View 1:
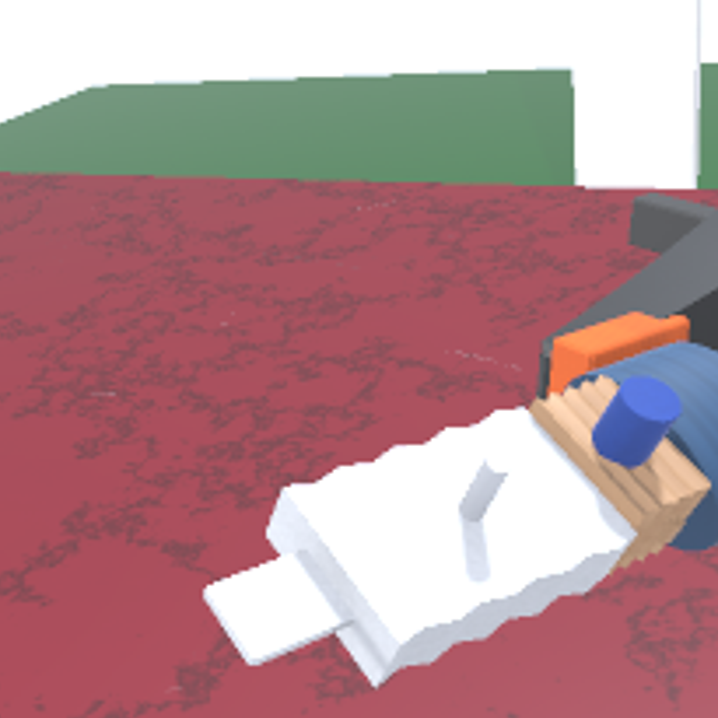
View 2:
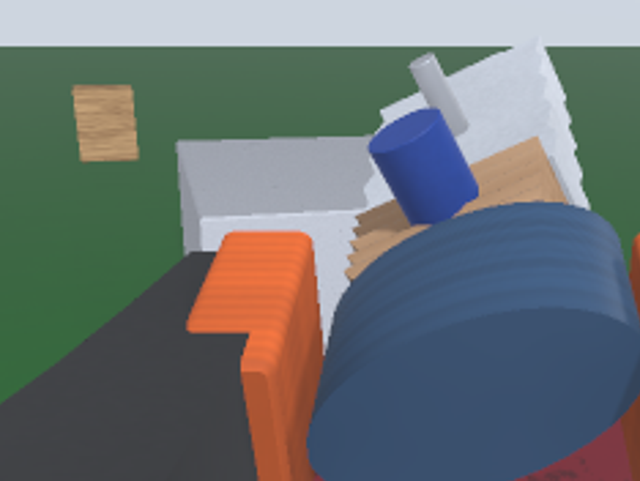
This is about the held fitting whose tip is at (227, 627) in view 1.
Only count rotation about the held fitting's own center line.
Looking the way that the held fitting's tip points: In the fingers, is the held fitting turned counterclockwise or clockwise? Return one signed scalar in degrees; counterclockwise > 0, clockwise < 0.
25
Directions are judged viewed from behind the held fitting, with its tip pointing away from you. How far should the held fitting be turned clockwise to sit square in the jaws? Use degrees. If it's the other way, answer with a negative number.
25
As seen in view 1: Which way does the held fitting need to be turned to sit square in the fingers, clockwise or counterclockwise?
counterclockwise
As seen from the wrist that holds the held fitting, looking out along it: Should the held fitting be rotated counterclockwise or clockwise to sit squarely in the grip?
clockwise
